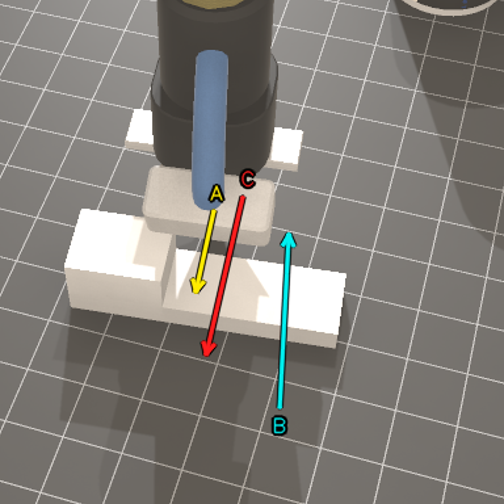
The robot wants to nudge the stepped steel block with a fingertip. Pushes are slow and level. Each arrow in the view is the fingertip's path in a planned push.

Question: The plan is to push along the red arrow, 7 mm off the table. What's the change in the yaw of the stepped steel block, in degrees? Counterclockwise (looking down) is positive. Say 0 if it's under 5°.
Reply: -49
